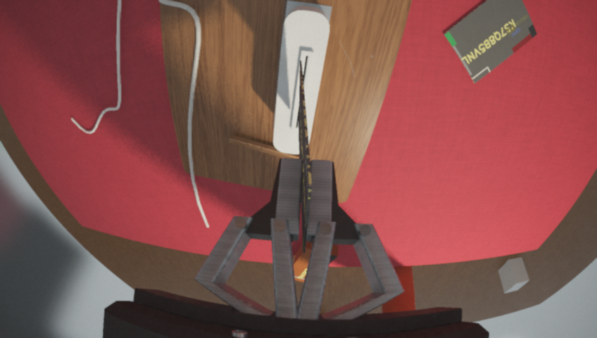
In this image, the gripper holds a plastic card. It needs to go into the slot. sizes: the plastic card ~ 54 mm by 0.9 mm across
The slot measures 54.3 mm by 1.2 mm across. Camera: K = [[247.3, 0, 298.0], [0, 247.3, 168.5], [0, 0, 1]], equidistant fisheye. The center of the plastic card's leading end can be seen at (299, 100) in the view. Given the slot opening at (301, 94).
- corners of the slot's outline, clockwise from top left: (305, 57), (307, 57), (297, 126), (295, 126)
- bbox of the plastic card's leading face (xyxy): [298, 62, 301, 131]
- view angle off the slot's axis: 25°
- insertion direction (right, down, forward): [0.04, -0.67, 0.74]
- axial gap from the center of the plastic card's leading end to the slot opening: 0.0141 m
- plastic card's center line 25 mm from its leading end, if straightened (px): (297, 120)
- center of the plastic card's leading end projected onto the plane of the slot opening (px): (300, 90)
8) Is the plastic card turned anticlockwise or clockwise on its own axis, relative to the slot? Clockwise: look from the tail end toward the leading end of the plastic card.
anticlockwise
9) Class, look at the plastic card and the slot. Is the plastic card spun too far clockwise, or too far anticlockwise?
anticlockwise
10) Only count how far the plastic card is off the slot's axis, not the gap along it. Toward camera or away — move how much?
2.2 mm away from the camera.
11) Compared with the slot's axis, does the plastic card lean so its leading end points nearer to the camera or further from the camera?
nearer
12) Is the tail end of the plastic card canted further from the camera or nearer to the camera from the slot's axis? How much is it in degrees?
further, 7°
